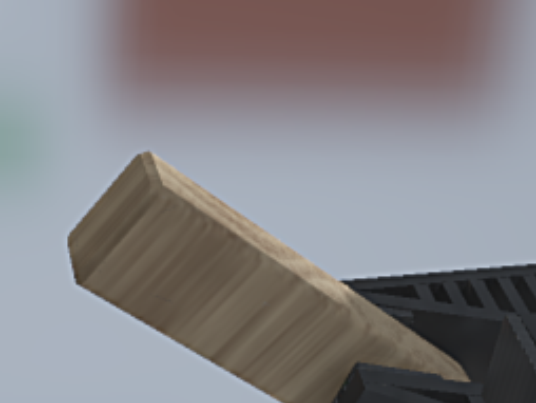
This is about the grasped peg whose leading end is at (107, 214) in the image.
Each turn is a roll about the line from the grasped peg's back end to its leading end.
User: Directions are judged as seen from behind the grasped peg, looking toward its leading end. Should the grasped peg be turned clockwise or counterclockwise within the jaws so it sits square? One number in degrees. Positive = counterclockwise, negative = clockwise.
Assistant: 5

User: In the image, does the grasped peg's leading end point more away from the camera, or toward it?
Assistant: toward

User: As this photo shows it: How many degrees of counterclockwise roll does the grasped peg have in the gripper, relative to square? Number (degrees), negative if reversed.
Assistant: 5

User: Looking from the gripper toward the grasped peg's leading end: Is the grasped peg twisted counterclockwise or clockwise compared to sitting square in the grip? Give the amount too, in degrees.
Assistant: clockwise, 5°

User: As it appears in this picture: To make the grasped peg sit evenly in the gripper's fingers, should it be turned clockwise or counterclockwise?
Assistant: clockwise
